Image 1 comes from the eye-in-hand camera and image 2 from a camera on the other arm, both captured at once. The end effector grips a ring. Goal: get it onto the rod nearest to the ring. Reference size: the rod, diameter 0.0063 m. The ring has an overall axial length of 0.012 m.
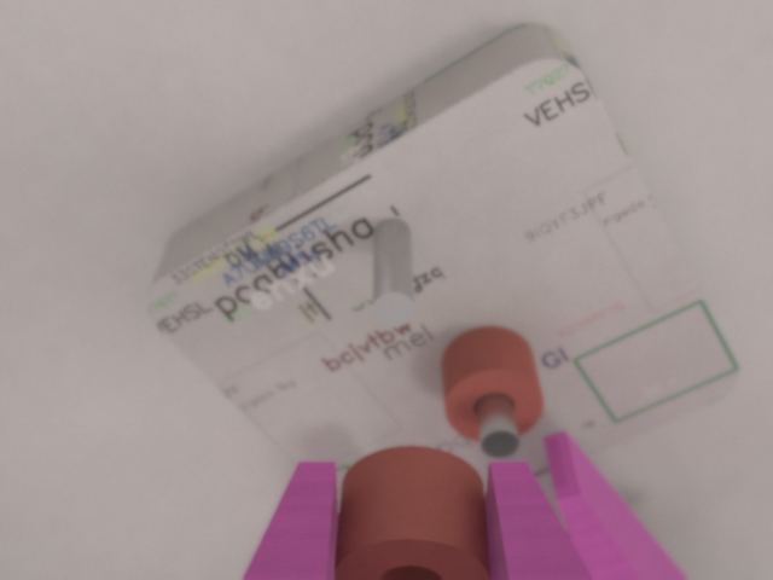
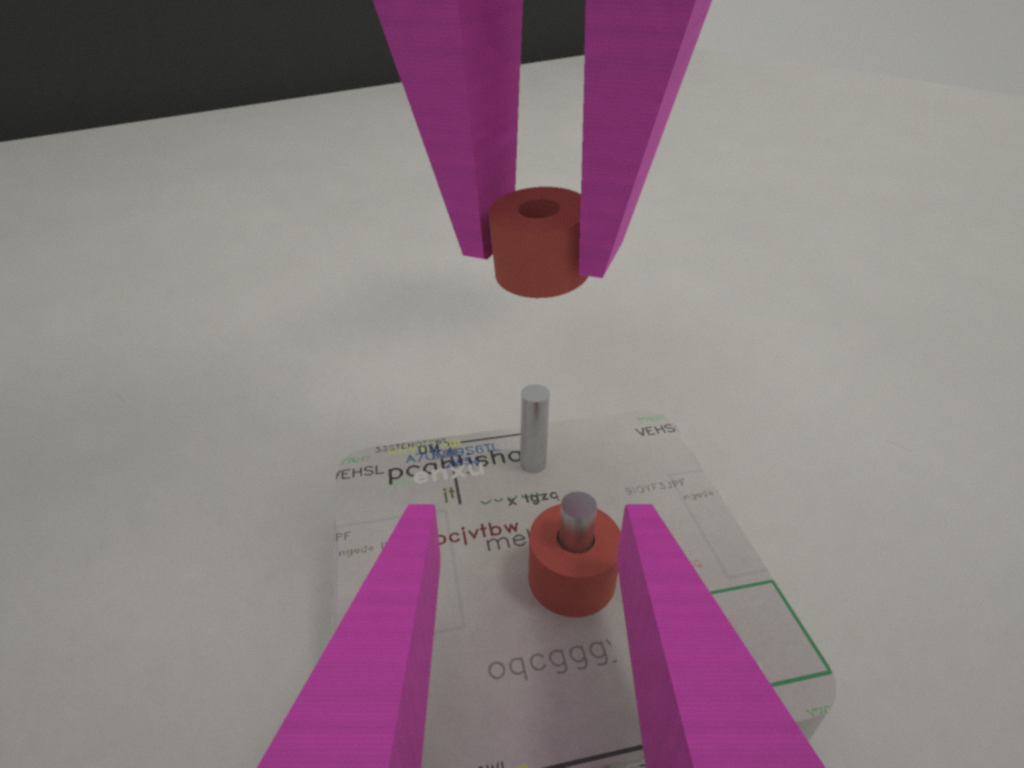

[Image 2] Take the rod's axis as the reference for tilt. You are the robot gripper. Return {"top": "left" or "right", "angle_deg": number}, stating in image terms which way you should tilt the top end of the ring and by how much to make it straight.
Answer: {"top": "right", "angle_deg": 4}
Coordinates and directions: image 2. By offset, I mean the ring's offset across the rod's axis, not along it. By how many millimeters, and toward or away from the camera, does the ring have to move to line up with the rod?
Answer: 4.4 mm away from the camera.
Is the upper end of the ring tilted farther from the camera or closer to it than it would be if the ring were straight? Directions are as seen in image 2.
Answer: closer
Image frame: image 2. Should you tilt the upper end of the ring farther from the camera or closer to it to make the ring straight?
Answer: farther
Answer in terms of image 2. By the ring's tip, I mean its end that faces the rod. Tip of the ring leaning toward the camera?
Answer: No
